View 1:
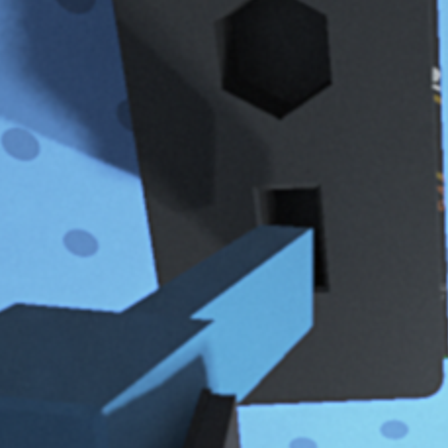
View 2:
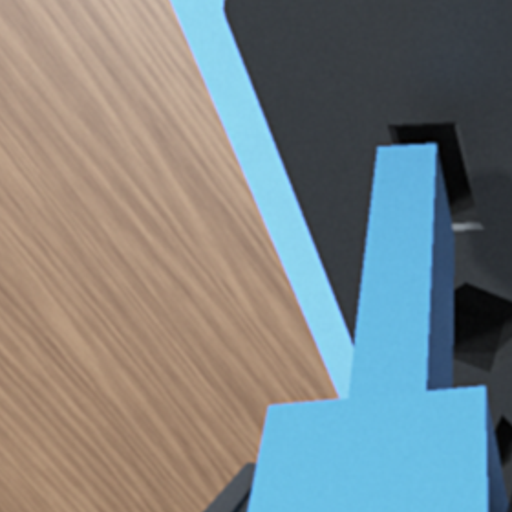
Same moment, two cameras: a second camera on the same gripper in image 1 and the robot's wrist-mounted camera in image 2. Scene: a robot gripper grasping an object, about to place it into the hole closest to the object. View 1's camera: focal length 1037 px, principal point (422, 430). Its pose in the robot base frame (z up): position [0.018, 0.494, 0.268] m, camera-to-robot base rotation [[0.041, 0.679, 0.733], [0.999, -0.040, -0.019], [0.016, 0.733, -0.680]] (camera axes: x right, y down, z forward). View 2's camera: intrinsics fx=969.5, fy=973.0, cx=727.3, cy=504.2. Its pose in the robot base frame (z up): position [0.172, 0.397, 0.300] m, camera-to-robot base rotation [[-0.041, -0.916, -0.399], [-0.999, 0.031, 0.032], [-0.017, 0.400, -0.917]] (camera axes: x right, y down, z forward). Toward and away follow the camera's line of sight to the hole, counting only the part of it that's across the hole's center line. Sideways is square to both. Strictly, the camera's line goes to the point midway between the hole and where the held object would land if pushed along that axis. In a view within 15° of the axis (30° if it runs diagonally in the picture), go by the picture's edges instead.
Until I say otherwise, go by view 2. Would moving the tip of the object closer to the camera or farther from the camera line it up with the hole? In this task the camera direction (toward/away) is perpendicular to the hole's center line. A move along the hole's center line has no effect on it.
farther
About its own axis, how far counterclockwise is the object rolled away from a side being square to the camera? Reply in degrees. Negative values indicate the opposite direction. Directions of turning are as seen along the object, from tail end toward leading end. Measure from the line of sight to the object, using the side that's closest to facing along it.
14
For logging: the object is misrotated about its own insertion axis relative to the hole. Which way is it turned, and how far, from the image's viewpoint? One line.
clockwise 4 degrees
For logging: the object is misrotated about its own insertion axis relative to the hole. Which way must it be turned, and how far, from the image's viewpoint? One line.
counterclockwise 4 degrees
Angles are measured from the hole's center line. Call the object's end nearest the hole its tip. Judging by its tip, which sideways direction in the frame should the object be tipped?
Right
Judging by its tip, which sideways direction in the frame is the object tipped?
Left
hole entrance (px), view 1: (292, 240)
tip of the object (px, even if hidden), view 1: (288, 274)
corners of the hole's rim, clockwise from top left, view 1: (257, 190), (316, 188), (325, 288), (268, 290)
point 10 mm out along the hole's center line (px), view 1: (286, 252)
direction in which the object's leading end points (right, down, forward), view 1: [0.18, -0.38, 0.91]
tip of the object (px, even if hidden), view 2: (418, 191)
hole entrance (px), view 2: (437, 179)
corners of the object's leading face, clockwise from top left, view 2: (385, 149), (431, 146), (448, 230), (405, 232)
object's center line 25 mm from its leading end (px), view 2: (413, 262)
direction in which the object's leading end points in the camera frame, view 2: [-0.18, -0.73, 0.66]
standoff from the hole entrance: 13 mm
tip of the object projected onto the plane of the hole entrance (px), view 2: (431, 161)
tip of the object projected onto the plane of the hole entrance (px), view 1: (295, 257)
